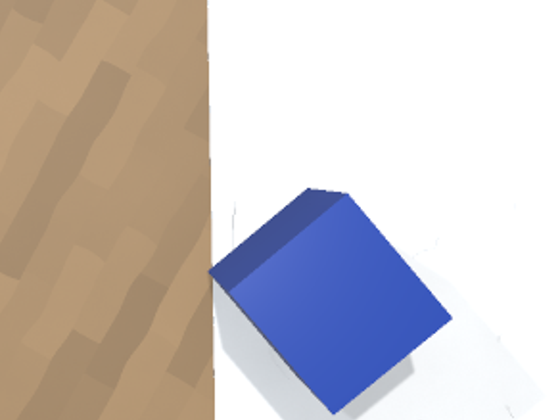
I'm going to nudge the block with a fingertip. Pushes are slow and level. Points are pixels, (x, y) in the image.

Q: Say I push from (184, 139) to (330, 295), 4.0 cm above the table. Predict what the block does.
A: It slides along with almost no turn.
